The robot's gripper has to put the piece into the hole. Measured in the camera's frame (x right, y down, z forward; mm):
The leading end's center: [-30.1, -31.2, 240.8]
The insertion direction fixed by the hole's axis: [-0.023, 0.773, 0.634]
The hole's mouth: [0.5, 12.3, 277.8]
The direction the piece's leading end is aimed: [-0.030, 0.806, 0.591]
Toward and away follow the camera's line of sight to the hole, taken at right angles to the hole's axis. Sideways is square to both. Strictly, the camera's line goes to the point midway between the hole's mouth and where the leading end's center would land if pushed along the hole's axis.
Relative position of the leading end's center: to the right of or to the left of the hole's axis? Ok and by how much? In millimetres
Left, 31.9 mm

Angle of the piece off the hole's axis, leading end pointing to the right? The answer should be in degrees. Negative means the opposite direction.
-1

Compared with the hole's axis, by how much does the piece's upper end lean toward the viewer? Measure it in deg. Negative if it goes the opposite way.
-3
